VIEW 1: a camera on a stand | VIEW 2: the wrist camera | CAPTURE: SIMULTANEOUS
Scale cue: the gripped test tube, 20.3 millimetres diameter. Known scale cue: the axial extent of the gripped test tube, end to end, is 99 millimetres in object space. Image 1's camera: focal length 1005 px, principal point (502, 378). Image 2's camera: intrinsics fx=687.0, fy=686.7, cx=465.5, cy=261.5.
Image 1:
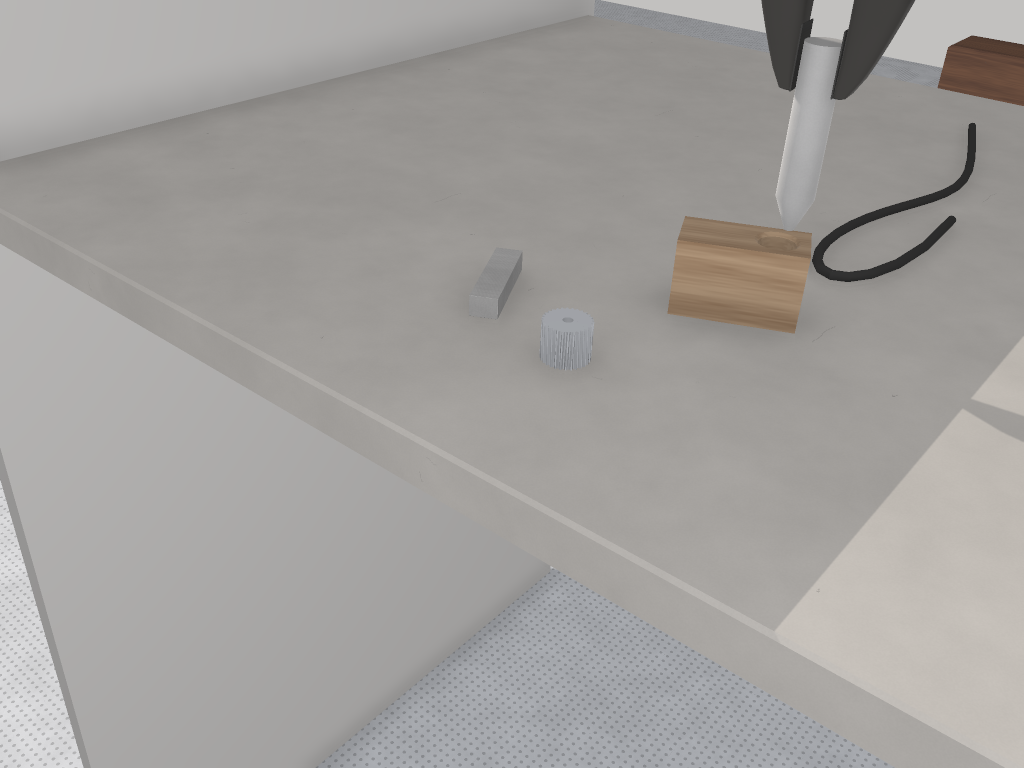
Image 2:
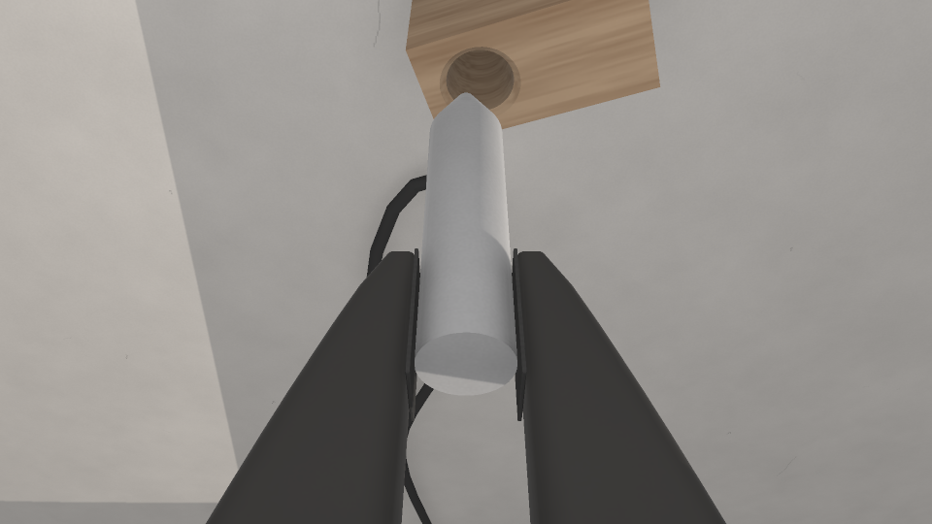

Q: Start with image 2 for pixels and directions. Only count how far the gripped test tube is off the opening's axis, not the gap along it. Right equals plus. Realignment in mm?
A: 4 mm
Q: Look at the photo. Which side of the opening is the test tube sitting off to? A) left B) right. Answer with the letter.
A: A
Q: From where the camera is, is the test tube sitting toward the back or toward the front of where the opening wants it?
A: back
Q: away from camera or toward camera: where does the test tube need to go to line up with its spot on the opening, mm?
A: toward camera, 1 mm
